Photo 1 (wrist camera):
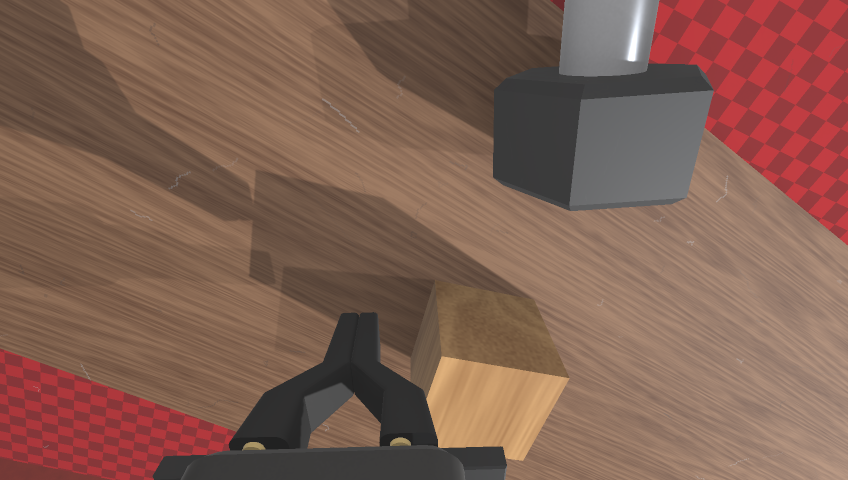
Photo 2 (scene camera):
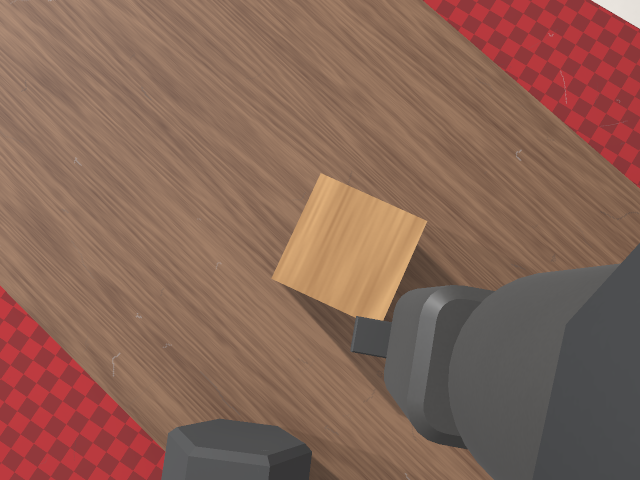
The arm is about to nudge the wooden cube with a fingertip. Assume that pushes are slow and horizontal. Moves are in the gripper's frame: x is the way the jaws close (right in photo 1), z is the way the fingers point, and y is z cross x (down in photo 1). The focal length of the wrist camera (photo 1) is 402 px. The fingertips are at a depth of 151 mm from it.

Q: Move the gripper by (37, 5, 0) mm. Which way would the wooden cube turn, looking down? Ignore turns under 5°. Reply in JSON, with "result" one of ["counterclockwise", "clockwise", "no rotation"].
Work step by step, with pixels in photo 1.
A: The push goes from (360, 330) to (458, 338).
In photo 1, it goes mostly right.
The center of mass is at (477, 366). Projected to the push's height, it's at (480, 386).
The push's line passes above the center of mass.
Pushing right, above the center of mass, turns it clockwise.
Answer: {"result": "clockwise"}

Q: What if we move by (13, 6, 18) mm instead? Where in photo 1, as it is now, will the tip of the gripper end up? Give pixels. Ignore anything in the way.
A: (398, 312)

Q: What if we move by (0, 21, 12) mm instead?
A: (368, 350)

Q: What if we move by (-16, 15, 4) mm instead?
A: (326, 355)

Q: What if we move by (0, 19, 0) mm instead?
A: (364, 369)
